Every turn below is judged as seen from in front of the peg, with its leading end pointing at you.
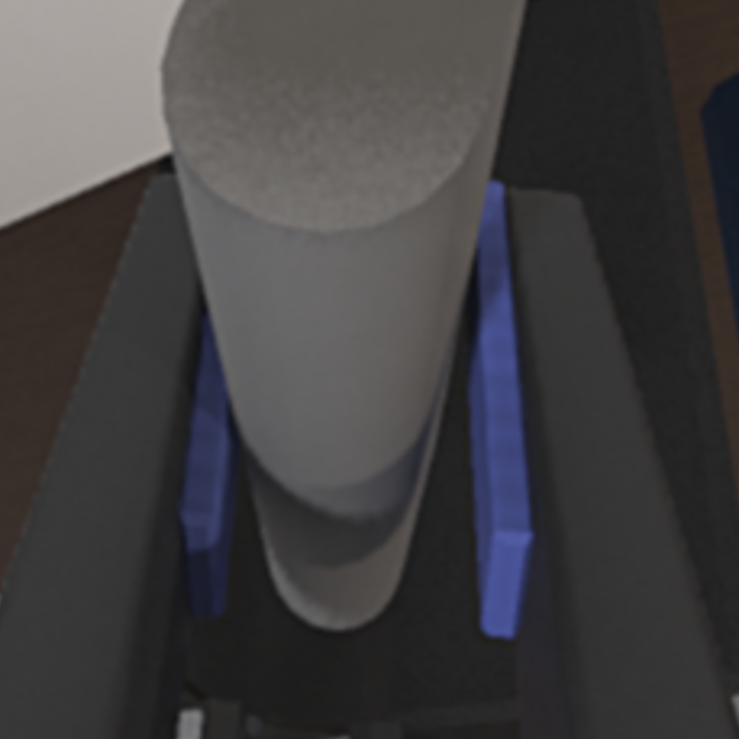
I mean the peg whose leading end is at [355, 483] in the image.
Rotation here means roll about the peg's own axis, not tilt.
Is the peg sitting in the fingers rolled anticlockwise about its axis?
Yes
